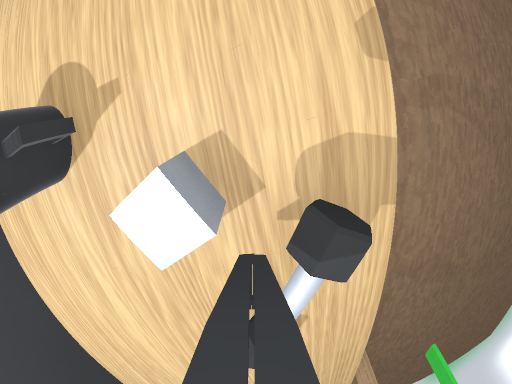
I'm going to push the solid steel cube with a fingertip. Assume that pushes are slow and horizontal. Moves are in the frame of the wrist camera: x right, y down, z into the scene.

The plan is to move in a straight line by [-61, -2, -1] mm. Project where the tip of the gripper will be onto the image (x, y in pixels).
[160, 251]

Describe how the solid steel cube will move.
It slides, and turns clockwise by about 25° (seen from above).

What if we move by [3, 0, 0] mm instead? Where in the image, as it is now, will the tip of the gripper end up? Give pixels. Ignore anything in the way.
[257, 257]

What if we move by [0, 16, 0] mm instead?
[252, 281]

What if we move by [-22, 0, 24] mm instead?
[223, 248]
